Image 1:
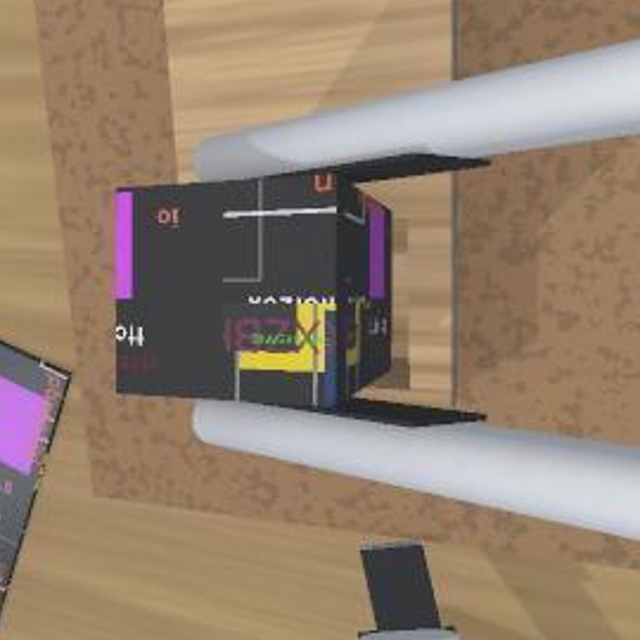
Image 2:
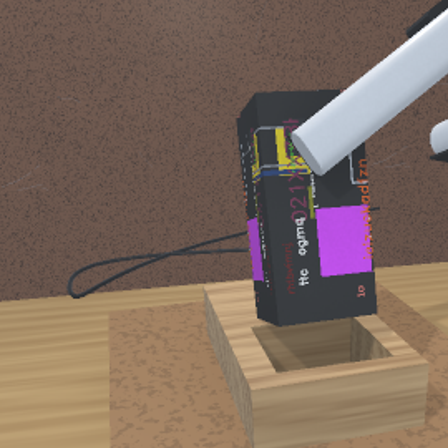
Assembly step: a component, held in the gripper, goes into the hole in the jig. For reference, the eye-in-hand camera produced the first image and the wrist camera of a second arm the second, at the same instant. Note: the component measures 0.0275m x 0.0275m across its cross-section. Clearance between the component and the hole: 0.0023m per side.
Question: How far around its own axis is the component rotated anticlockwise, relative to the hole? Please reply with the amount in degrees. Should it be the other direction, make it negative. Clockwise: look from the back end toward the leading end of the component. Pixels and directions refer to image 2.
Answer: 0.3

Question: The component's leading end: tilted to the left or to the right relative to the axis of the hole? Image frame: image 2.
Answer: right

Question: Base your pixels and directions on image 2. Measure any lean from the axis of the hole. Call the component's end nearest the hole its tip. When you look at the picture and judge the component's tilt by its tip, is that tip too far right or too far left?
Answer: The tip is too far right.

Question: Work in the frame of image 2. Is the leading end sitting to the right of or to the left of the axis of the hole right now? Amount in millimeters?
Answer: left, 1 mm

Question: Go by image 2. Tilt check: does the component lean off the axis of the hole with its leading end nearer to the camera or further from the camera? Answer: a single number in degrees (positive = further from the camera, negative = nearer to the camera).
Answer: -15.6

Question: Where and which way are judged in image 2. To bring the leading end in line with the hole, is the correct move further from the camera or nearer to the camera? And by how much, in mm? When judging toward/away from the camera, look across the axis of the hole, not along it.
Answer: nearer, 4 mm

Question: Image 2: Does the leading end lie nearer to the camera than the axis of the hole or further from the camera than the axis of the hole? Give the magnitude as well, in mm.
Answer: further, 4 mm
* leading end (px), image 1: [308, 290]
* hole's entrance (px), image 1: [314, 305]
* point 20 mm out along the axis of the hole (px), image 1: [291, 340]
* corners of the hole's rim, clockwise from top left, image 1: [222, 224], [407, 218], [409, 389], [233, 380]
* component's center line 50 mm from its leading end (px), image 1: [235, 290]
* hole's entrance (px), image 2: [317, 340]
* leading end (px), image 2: [313, 316]
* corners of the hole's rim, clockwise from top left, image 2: [250, 326], [350, 313], [394, 356], [277, 373]
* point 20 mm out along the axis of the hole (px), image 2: [317, 272]
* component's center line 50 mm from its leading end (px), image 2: [297, 134]
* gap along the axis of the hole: 6 mm
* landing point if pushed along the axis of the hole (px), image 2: [314, 334]
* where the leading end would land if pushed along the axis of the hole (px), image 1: [314, 282]

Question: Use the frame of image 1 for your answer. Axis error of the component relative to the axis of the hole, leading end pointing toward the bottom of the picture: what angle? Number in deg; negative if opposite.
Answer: 16.1

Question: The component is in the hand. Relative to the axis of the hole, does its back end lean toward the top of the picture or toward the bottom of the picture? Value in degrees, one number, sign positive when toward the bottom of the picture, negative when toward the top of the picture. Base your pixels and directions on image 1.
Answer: -16.1
